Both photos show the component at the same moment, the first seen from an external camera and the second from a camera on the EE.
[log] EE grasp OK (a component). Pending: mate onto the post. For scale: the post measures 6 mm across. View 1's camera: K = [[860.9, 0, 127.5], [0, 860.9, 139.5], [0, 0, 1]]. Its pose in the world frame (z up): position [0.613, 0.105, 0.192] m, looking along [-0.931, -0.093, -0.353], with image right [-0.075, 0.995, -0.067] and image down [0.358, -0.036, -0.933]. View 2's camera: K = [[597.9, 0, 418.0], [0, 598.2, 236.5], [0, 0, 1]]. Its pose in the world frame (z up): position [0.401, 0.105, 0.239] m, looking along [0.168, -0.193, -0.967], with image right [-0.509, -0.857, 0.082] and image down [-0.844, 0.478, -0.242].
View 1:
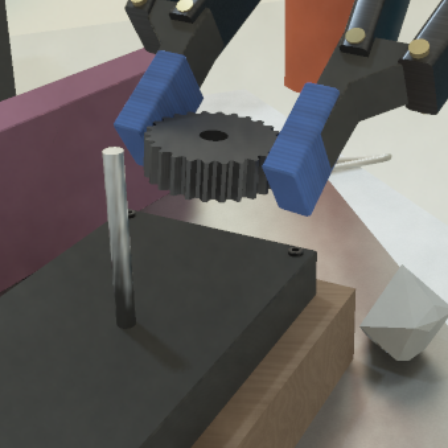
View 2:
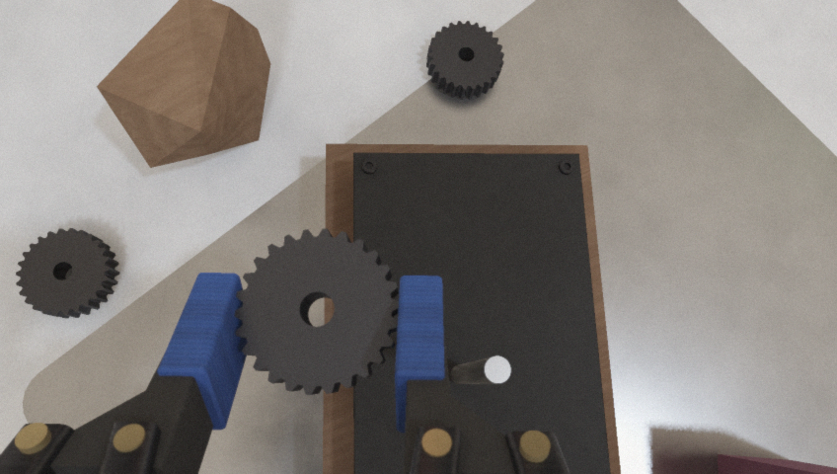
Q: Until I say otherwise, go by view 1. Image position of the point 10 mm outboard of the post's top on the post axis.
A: (110, 117)
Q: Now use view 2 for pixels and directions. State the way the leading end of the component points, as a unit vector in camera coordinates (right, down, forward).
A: [0.00, 0.22, 0.97]
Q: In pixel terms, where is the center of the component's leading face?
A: (324, 313)
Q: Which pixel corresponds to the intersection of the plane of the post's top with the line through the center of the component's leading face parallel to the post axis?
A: (326, 316)
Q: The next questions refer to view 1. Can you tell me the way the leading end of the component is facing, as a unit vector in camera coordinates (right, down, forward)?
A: [-0.01, 0.92, 0.38]
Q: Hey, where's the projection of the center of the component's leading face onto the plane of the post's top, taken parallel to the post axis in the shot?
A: (212, 191)
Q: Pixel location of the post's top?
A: (112, 150)
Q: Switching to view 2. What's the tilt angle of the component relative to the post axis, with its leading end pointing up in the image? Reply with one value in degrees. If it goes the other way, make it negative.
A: 1
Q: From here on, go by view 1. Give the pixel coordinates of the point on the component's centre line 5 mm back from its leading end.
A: (212, 153)
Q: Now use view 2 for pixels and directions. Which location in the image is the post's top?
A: (497, 369)
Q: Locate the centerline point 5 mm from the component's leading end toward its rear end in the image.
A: (320, 311)
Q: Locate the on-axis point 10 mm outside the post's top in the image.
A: (507, 368)
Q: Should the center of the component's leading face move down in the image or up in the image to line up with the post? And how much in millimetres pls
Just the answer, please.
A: Down, 11.5 mm
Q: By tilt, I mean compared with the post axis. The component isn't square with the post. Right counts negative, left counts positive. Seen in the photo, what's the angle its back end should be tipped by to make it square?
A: -5°
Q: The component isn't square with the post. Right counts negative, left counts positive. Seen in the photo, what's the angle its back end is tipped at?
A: 5°
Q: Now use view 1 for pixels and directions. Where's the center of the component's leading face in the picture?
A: (211, 172)
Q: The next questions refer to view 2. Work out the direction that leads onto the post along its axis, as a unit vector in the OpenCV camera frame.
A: [-0.08, 0.24, 0.97]
